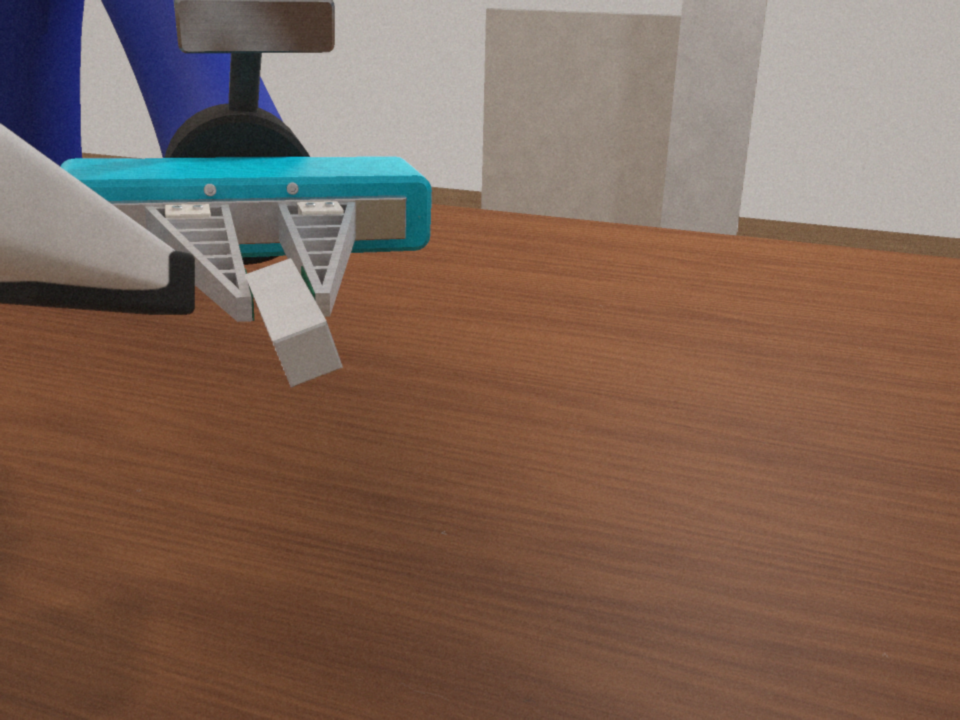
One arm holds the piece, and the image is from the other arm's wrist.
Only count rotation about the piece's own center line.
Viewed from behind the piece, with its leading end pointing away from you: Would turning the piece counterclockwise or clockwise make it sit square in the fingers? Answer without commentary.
Counterclockwise
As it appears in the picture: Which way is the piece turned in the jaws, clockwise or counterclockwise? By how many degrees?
17.5° counterclockwise
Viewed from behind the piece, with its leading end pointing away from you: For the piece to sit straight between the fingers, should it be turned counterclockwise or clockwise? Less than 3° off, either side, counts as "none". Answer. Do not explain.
Counterclockwise
